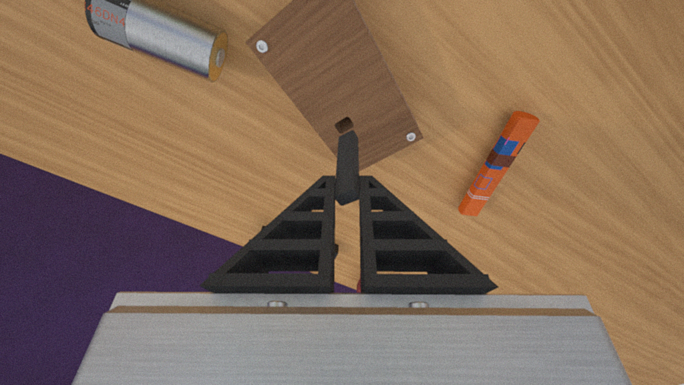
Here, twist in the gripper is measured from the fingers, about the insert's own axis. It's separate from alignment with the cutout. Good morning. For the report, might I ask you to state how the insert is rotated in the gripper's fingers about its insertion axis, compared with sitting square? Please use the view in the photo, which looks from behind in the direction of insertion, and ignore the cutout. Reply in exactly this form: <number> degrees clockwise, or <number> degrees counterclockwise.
29 degrees counterclockwise
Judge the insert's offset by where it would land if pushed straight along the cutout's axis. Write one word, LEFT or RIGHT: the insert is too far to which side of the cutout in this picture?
RIGHT
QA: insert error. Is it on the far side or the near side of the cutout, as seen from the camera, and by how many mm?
Near side, 4 mm
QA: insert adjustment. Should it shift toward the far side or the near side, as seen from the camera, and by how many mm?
Far side, 4 mm
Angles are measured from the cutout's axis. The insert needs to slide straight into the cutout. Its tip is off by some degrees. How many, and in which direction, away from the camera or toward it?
3 degrees, toward the camera.
